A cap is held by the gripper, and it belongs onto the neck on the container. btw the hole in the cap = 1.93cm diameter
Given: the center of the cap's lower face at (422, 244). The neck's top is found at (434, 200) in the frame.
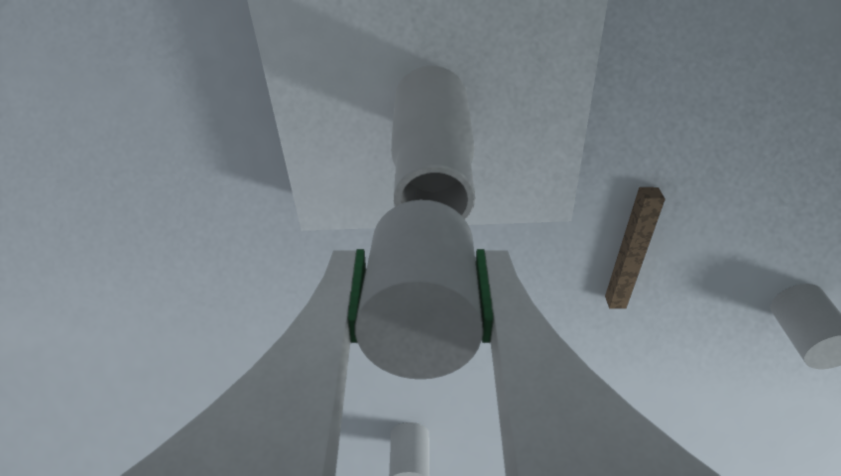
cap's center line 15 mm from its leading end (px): (420, 284)
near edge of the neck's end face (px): (434, 165)
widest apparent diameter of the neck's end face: 82 px
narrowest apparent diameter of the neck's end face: 66 px
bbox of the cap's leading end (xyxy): [372, 199, 472, 284]
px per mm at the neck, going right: 4.4
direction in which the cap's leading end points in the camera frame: [0.03, -0.52, 0.86]
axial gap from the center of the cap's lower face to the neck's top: 10.6 mm
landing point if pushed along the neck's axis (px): (422, 215)

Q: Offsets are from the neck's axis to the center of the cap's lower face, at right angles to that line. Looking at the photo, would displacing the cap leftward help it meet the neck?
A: No

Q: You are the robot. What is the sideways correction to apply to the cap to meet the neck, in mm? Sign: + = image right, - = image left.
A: +2.8 mm

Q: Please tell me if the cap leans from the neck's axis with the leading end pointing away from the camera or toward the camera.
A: away

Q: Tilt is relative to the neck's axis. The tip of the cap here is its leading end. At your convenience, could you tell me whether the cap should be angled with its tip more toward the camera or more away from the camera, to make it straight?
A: Toward

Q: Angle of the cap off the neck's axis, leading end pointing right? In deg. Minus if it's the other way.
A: +1

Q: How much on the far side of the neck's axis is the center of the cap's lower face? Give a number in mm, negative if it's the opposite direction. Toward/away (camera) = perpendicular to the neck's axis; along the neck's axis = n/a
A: +4.0

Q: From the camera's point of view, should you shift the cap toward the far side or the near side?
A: The near side
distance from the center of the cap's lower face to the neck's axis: 4.9 mm
